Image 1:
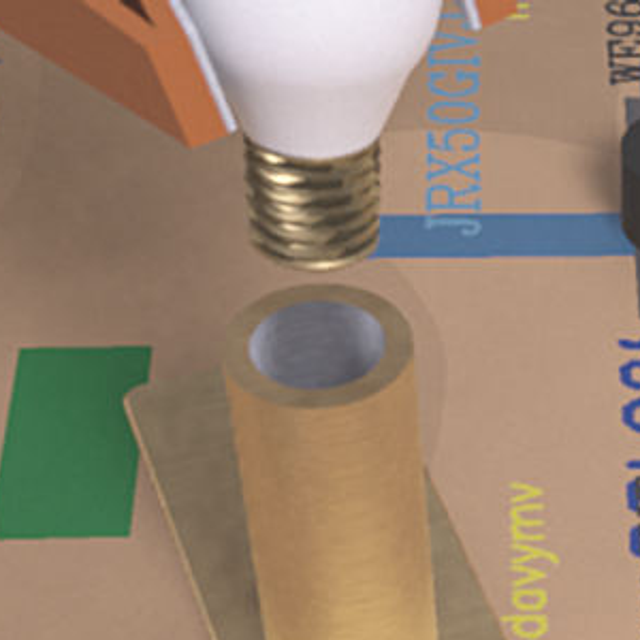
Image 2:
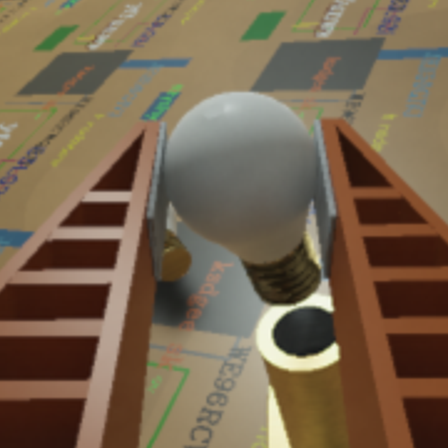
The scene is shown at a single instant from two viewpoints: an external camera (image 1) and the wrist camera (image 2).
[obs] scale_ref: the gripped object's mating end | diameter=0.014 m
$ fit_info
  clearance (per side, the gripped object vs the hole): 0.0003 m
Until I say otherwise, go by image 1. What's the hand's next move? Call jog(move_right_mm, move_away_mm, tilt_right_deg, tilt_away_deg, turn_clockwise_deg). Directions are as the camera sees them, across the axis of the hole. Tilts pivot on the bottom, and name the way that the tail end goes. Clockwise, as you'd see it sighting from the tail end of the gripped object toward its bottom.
jog(-0.9, -0.2, -5, -7, 0)
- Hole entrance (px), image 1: x=317, y=344
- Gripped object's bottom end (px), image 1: x=314, y=239
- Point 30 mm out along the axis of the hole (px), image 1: x=291, y=123
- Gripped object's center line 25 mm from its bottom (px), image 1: x=310, y=25
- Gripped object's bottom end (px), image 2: x=289, y=281
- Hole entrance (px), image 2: x=305, y=330
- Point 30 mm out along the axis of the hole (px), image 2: x=279, y=221
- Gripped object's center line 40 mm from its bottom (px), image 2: x=220, y=124
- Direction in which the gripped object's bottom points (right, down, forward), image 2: [0.34, 0.66, 0.67]
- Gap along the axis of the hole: 14.7 mm
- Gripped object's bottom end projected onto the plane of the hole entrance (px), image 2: x=301, y=331
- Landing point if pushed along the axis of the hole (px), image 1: x=326, y=342

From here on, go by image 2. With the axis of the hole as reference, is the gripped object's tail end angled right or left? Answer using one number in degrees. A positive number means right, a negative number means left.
-7

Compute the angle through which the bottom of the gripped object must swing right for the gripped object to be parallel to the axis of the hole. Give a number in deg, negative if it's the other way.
-7
